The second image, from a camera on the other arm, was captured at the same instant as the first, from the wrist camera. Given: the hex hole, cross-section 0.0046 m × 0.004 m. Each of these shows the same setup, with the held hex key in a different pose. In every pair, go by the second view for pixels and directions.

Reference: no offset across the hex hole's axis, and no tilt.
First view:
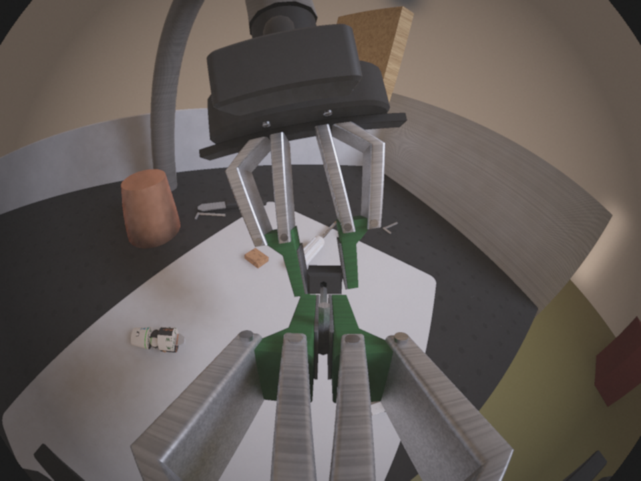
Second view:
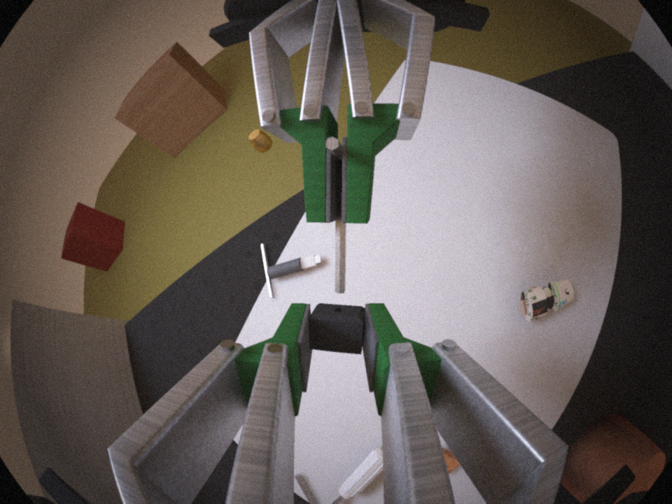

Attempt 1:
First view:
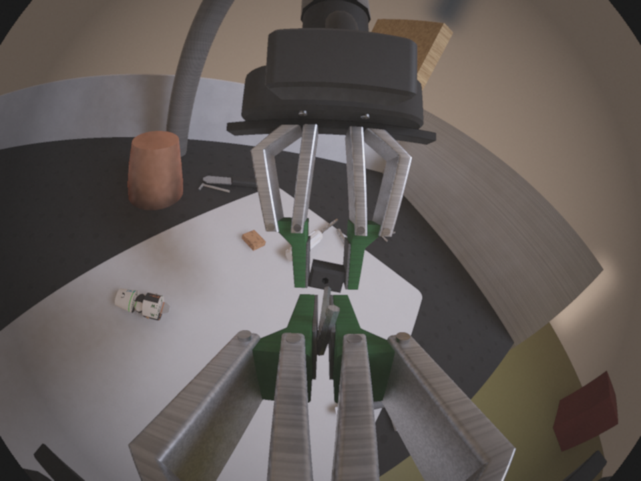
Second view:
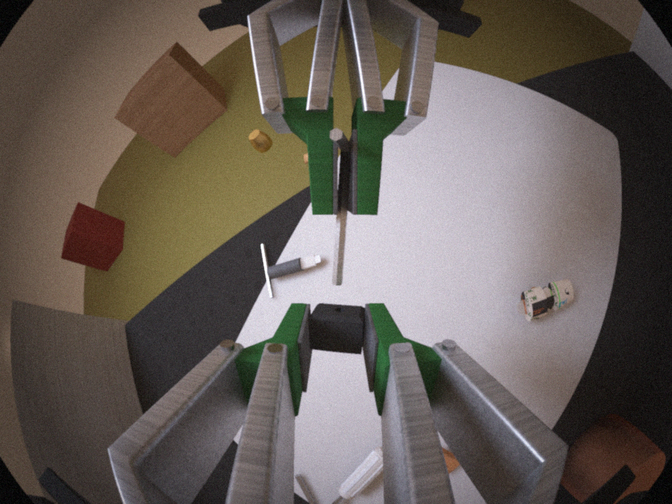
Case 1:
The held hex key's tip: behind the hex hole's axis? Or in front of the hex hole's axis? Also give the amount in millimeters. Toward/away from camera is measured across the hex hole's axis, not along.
0.6 mm behind
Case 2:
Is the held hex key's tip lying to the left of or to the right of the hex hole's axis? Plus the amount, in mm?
1.2 mm left
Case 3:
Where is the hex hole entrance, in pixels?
x=339, y=309

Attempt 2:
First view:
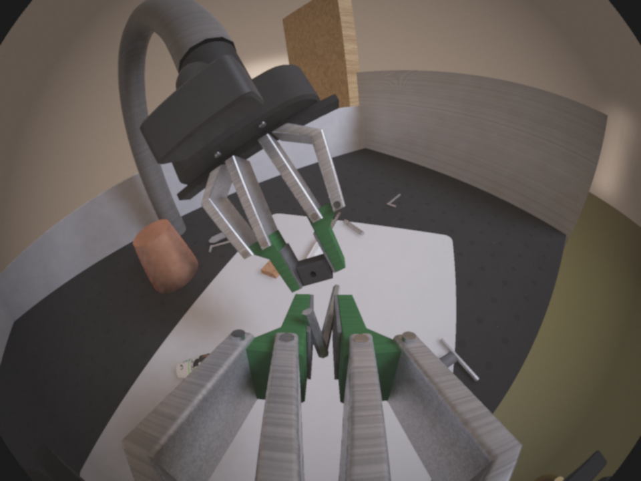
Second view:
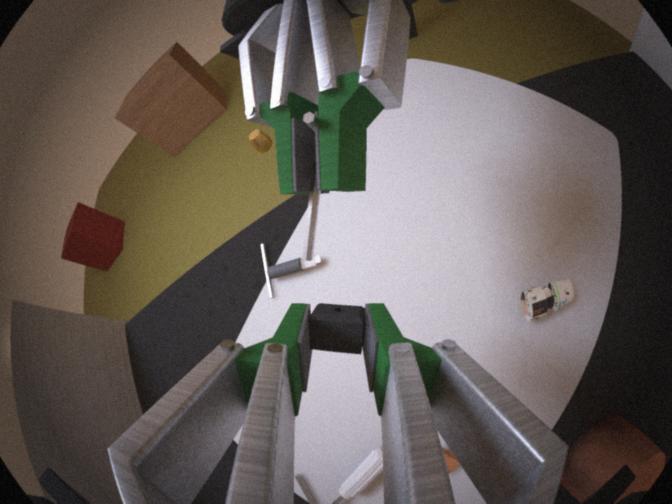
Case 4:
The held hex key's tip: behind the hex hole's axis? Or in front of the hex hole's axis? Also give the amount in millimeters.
7.8 mm behind
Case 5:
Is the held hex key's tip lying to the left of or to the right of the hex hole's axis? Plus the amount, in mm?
12.9 mm left
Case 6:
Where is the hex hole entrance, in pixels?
x=339, y=309

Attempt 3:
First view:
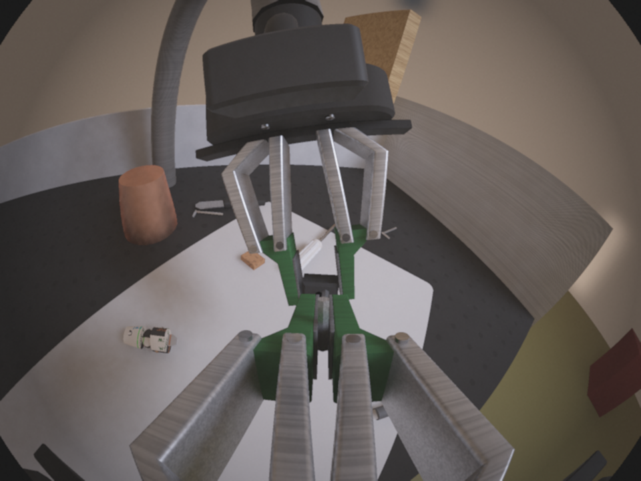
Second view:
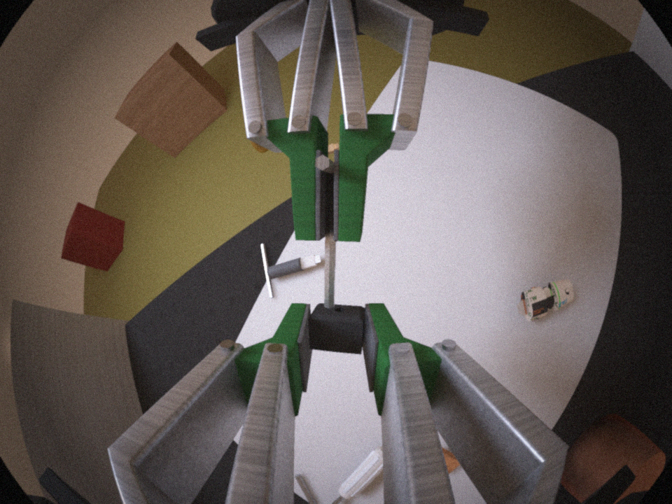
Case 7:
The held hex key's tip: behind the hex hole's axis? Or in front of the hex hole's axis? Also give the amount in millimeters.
1.8 mm in front
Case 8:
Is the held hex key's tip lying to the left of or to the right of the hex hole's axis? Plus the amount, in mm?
4.2 mm left
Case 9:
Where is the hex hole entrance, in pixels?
x=339, y=309
